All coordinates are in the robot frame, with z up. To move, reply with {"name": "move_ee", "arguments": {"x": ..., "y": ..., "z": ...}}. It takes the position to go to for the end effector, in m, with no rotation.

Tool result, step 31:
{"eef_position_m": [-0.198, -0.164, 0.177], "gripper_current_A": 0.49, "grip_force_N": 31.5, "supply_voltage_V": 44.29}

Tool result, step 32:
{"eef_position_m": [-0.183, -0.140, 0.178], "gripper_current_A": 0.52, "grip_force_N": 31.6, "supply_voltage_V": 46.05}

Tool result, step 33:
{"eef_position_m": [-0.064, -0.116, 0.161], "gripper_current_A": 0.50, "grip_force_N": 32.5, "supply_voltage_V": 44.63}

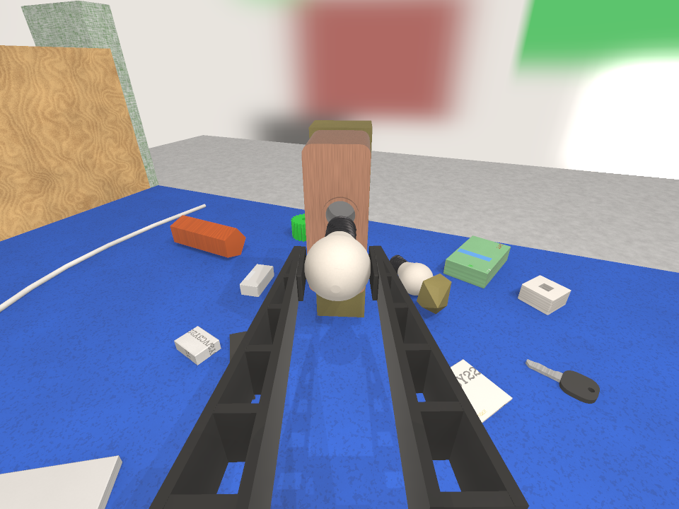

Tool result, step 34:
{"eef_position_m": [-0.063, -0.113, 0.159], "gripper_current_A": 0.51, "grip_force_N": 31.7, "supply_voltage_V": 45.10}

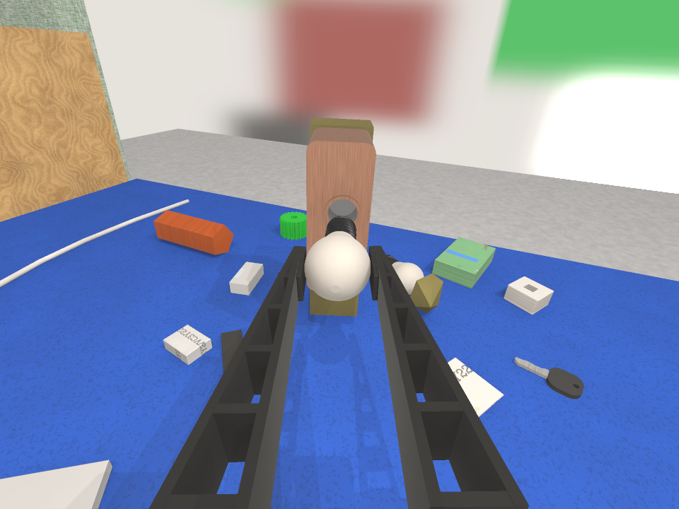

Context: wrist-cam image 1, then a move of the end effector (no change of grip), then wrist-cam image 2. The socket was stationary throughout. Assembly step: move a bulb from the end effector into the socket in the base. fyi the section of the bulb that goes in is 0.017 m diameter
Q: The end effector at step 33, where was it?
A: [-0.064, -0.116, 0.161]
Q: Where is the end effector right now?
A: [-0.063, -0.113, 0.159]
